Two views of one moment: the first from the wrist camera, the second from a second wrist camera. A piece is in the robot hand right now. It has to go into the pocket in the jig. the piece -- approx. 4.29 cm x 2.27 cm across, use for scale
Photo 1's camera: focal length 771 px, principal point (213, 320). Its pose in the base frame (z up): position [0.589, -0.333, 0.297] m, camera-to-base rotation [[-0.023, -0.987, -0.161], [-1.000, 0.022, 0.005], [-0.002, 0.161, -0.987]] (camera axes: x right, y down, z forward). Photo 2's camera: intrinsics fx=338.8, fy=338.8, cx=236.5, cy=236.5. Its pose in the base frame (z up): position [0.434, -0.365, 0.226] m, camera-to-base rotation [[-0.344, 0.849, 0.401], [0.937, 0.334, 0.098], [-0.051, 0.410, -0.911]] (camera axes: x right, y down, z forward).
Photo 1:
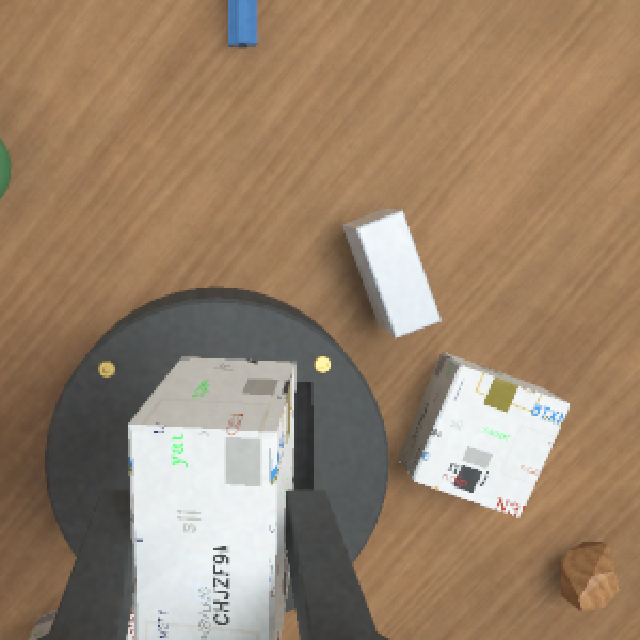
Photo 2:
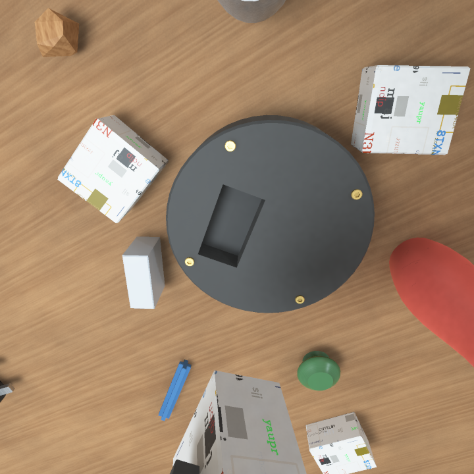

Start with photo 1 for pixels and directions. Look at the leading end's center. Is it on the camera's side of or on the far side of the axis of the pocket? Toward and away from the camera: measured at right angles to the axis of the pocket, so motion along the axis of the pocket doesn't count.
camera's side
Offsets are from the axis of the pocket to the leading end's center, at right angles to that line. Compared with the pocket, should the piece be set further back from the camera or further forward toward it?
Further back
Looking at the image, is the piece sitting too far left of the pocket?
Yes
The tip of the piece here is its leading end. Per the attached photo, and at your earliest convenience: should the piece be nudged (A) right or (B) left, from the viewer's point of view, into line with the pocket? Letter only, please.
A
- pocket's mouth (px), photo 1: (276, 447)
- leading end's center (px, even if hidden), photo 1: (238, 459)
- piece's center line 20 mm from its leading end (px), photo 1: (222, 502)
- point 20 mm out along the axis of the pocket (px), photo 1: (281, 469)
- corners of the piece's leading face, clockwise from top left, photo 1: (186, 360), (291, 364), (288, 555), (189, 547)
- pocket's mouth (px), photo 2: (230, 228)
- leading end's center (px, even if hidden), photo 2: (223, 419)
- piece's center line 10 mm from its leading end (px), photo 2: (226, 448)
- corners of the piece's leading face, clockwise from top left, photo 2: (215, 370), (275, 382), (230, 461), (176, 454)
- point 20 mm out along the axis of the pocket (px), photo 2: (227, 243)
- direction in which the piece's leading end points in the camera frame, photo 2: [-0.13, -0.42, 0.90]
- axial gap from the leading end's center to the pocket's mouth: 92.5 mm
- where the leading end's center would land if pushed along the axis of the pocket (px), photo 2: (237, 279)
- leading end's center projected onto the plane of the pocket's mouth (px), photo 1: (229, 362)
